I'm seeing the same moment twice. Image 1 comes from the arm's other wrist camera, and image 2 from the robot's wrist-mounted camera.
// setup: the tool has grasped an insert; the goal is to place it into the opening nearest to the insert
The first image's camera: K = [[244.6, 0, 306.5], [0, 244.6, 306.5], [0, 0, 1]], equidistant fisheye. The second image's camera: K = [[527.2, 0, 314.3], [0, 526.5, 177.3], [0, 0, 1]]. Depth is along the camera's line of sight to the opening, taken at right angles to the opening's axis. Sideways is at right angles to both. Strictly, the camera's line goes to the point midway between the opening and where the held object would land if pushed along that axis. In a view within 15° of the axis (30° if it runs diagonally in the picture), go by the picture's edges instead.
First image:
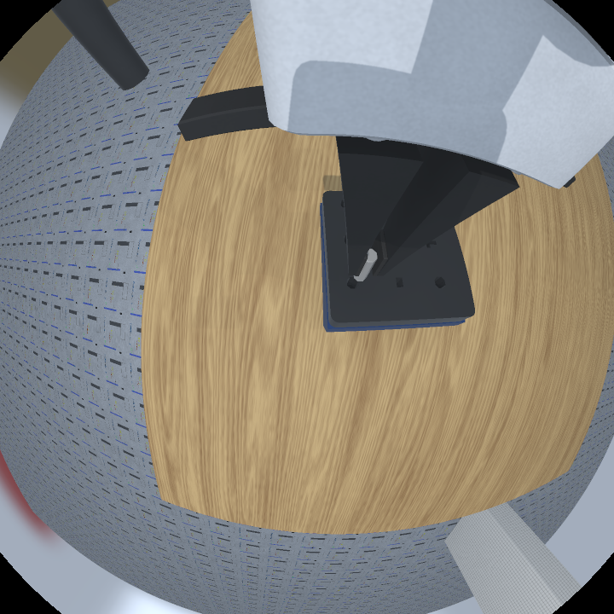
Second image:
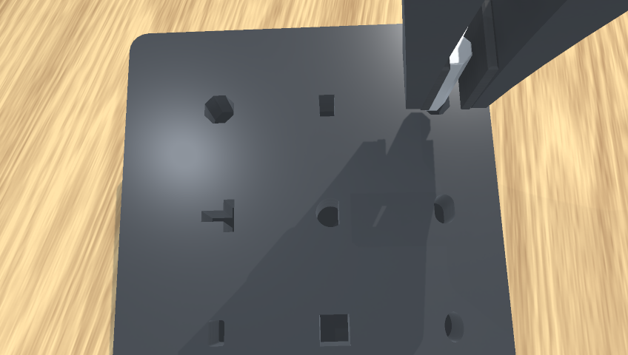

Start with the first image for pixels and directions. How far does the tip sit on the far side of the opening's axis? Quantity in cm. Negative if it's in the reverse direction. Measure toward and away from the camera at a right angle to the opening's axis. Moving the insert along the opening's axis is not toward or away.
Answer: 0.29

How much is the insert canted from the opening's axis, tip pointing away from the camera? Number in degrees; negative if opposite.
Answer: 1

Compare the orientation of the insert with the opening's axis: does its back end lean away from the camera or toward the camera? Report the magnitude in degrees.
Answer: 1° toward

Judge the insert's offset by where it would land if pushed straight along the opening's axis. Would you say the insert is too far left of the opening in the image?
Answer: No

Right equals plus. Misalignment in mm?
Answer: 1.8 mm

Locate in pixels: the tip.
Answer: (359,275)

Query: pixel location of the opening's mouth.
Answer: (352,282)

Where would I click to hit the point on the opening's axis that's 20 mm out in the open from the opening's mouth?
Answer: (359,269)

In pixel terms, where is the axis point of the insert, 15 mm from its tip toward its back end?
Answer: (364,265)

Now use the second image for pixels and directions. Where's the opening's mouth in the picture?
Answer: (435,101)

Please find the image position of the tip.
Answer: (430,98)

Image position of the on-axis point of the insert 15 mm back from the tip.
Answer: (442,73)

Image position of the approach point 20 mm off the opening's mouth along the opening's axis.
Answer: (451,71)

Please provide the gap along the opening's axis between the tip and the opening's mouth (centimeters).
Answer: 0.71

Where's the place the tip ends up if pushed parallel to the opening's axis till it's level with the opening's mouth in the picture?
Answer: (425,107)

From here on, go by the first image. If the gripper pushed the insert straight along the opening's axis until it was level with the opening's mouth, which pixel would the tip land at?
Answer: (357,280)
